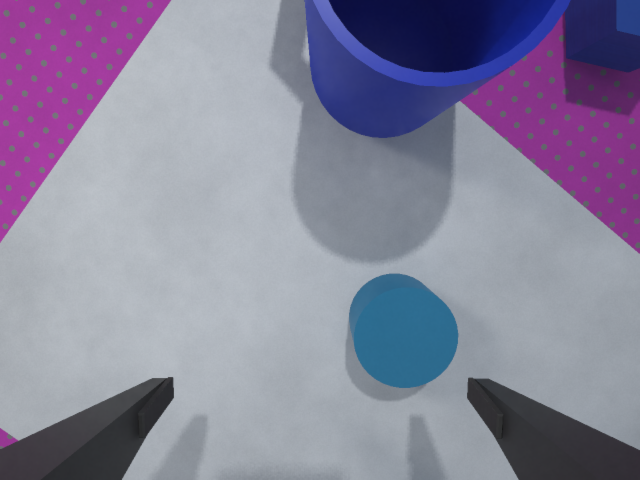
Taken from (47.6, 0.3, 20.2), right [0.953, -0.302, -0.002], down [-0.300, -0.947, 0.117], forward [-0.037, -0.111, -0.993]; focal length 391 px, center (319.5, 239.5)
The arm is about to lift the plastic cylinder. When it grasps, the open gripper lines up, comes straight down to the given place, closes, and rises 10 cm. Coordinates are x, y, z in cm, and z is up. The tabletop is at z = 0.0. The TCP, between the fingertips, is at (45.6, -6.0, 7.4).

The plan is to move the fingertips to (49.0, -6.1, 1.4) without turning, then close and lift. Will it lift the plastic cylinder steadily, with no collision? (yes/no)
yes
